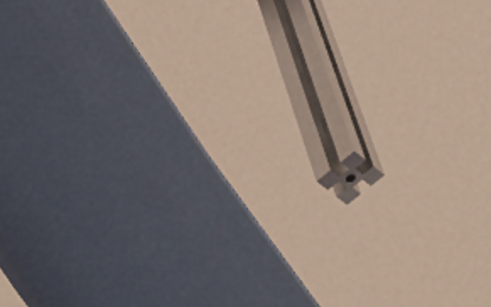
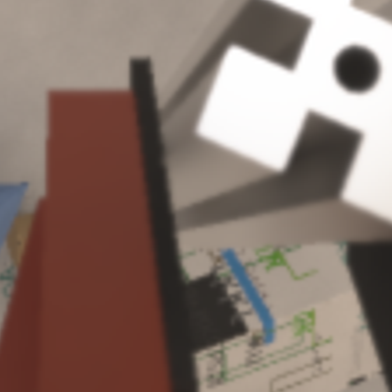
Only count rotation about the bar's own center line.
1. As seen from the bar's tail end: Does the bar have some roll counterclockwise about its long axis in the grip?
No
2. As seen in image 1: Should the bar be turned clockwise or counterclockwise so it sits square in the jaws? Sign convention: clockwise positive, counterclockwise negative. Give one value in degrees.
24
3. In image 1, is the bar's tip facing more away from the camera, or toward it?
Toward
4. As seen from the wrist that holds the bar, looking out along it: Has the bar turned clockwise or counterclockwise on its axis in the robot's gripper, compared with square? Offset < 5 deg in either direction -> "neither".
Clockwise
